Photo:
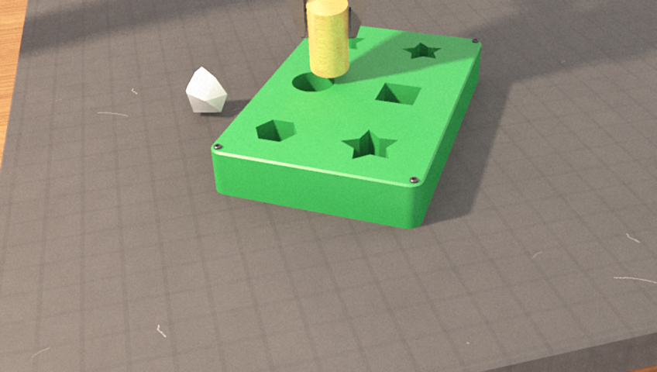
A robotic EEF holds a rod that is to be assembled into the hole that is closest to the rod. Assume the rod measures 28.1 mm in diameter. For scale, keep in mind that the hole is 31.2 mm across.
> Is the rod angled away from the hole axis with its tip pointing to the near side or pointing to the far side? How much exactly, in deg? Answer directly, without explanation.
far side, 10°

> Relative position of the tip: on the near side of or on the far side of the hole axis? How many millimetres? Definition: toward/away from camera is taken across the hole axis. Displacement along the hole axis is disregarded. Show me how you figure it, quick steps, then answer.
Tip at x=329, y=66, hole at x=313, y=81
Gap along the axis ≈ 9.4 mm
Pushed straight in, it lands at x=330, y=77
Its miss has a component of 3.4 px to the far side
Scale that way ≈ 0.63 px/mm
Offset = 3.4 / 0.63 = 5.4 mm
So: far side, 5.4 mm

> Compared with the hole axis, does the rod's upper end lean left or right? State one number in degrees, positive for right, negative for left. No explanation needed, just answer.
-1

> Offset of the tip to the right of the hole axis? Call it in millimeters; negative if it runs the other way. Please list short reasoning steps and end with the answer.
Tip at x=329, y=66, hole at x=313, y=81
Gap along the axis ≈ 9.4 mm
Pushed straight in, it lands at x=330, y=77
Its miss has a component of 17.0 px right
Scale that way ≈ 1.37 px/mm
Offset = 17.0 / 1.37 = 12.4 mm
So: 12.4
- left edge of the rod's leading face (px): x=310, y=66
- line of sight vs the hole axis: 63°
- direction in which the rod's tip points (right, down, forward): [0.04, 0.71, 0.71]
